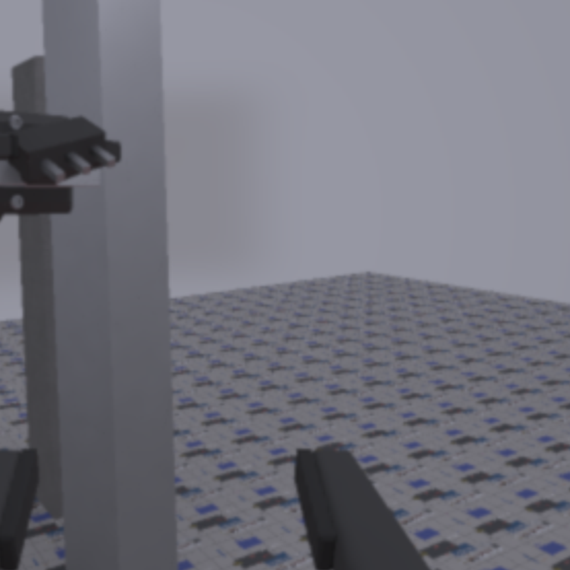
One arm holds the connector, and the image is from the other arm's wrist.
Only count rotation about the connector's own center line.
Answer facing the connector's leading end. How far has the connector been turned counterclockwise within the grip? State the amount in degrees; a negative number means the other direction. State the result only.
+17

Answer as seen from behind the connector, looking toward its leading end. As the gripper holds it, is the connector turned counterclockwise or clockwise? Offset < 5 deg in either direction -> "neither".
clockwise

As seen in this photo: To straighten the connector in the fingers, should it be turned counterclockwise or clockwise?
clockwise

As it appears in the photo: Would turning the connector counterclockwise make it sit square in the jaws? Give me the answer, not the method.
no

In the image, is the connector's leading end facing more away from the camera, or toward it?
toward
